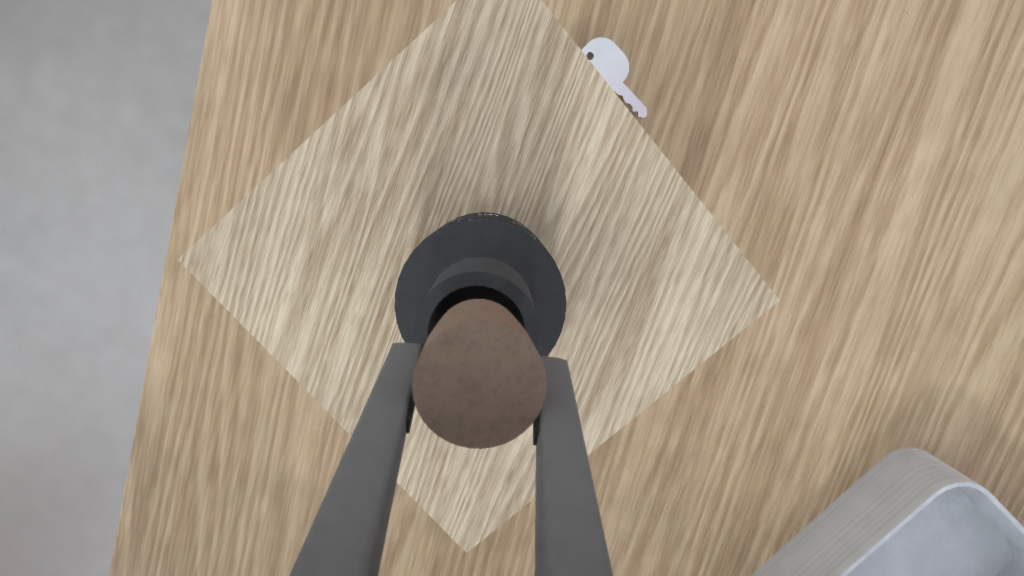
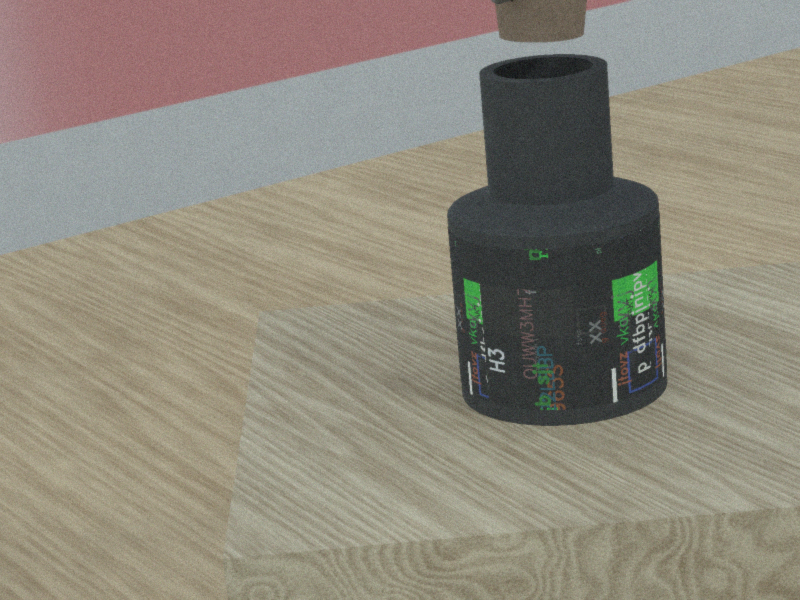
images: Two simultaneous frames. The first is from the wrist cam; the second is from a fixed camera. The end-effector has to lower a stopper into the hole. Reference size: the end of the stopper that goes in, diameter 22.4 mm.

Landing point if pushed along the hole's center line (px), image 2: (543, 67)
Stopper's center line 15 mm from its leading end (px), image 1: (478, 362)
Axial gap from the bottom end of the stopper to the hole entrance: 7.5 mm
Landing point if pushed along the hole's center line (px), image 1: (479, 333)
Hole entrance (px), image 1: (476, 333)
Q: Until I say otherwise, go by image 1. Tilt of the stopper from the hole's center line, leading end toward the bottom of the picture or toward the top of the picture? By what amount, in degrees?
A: Up, 1 deg
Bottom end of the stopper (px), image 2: (541, 35)
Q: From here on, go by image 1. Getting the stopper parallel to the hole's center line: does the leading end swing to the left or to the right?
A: Right
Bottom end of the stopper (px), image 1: (478, 341)
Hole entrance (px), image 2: (543, 67)
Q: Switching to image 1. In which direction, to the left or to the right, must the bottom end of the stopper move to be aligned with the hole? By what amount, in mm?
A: Left, 0.6 mm
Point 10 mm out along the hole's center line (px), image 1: (475, 345)
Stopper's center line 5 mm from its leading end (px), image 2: (541, 13)
